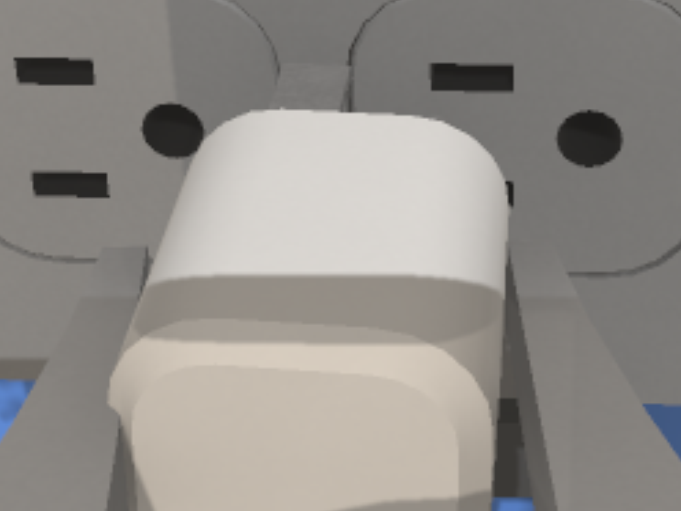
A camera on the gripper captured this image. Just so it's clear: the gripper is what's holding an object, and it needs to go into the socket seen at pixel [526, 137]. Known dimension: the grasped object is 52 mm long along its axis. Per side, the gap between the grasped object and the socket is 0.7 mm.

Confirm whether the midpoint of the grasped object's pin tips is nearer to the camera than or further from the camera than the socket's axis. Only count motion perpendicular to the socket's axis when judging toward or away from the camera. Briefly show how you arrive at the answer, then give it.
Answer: Leading end at (372, 130), socket at (526, 137)
Gap along the axis ≈ 0.2 mm
Pushed straight in, it lands at (372, 129)
Its miss has a component of 12.7 px further from the camera
Scale that way ≈ 9.11 px/mm
Offset = 12.7 / 9.11 = 1.4 mm
Answer: Further
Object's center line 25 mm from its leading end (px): (340, 280)
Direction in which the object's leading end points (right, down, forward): [0.12, -0.46, 0.88]
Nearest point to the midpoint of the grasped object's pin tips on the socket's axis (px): (526, 138)
